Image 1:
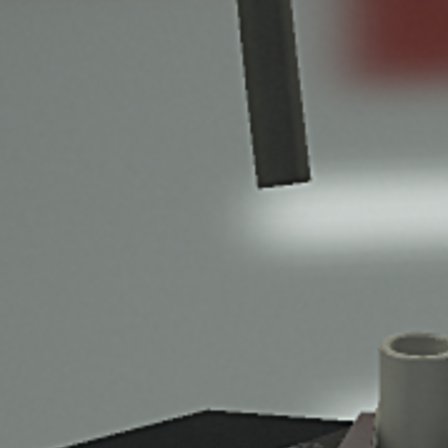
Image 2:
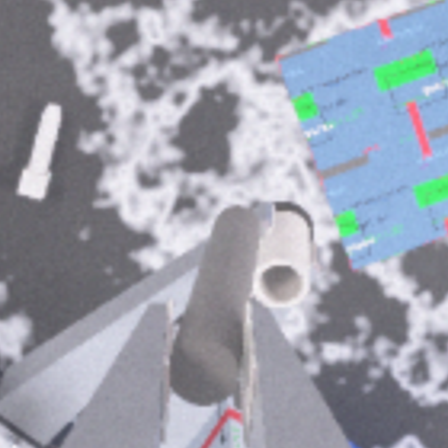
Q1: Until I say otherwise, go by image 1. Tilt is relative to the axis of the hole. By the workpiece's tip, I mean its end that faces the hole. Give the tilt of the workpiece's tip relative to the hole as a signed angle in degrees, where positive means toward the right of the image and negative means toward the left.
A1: +7°
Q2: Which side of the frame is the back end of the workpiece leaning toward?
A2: Left
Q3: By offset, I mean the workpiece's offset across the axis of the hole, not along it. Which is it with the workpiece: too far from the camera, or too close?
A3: Too far from the camera, 18.3 mm.
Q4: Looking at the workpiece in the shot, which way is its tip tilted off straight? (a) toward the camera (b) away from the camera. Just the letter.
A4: a
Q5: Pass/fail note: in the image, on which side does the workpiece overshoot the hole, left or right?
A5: Left
